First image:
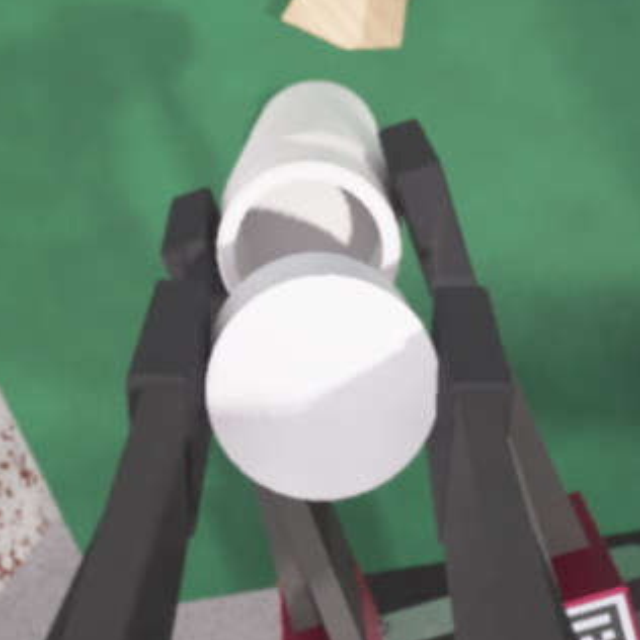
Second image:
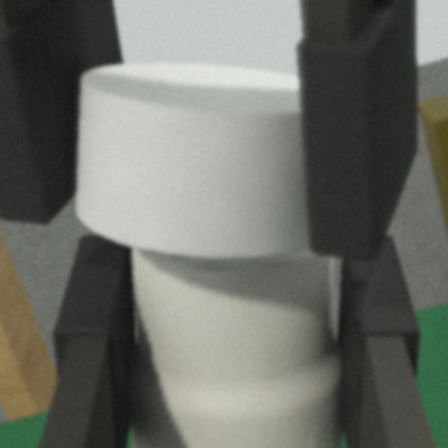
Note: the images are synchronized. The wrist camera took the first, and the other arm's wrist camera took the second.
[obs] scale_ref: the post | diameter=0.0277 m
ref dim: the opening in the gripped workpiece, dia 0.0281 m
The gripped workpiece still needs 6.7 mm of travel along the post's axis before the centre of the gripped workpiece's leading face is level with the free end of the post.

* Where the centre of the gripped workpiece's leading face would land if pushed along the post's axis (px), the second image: (206, 267)
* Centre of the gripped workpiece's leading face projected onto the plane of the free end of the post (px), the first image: (315, 339)
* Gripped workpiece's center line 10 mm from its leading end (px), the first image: (320, 375)
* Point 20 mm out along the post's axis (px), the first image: (305, 291)
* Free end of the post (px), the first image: (308, 252)
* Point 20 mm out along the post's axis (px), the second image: (230, 86)
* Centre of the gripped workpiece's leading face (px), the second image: (204, 216)
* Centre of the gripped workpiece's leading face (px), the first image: (315, 354)
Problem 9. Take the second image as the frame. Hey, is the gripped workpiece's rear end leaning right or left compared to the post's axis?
Right
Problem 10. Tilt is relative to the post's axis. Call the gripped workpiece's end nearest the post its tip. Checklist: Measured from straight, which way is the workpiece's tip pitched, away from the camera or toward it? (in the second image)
The tip is pitched 2.0° toward the camera.
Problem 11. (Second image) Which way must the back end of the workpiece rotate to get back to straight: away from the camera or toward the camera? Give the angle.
Toward the camera, 2.0°
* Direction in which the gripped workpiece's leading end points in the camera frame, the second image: [-0.08, 0.96, 0.26]
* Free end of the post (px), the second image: (233, 229)
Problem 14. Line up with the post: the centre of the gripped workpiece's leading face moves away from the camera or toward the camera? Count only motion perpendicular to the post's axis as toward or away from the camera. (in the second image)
Away
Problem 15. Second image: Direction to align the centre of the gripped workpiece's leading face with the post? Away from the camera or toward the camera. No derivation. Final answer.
Away
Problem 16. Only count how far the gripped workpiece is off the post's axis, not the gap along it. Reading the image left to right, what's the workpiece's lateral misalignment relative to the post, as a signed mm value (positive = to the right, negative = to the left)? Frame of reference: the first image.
+1.8 mm
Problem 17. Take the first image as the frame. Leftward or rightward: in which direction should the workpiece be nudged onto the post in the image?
Leftward
